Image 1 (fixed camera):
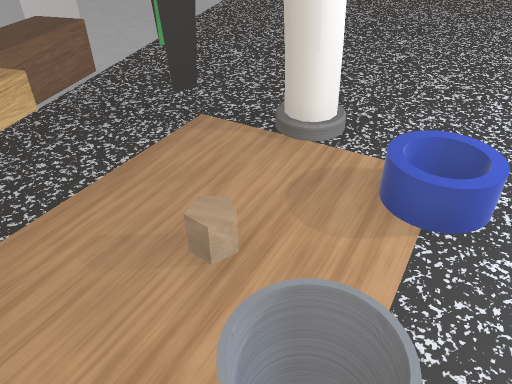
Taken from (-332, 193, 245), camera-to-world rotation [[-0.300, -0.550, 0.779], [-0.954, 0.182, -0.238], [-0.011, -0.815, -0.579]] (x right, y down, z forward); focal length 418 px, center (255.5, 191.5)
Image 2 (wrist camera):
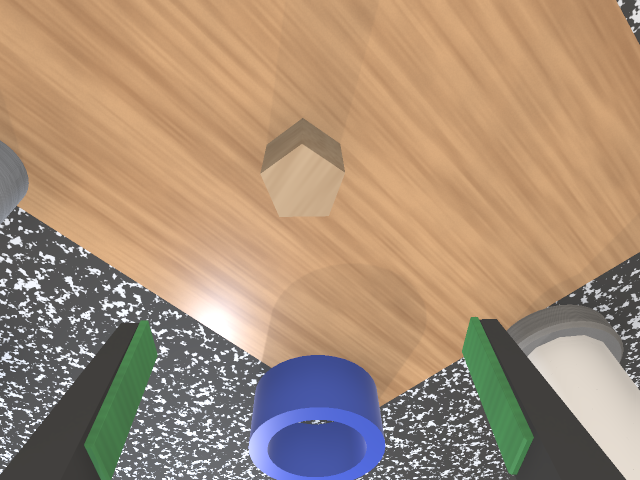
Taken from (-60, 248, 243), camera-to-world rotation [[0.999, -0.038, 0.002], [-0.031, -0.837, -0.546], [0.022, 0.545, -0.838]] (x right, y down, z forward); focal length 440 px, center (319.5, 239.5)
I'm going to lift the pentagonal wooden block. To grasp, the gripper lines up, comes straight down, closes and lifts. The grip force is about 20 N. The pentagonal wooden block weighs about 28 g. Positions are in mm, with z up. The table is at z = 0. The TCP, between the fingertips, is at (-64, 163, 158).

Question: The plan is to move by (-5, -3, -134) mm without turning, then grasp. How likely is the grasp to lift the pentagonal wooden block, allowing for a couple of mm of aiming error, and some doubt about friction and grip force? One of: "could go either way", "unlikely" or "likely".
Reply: likely

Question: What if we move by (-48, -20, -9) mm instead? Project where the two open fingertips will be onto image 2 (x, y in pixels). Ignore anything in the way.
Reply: (22, 369) and (293, 366)

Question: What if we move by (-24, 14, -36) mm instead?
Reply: (101, 223) and (363, 222)

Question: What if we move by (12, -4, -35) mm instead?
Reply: (222, 267) and (467, 265)
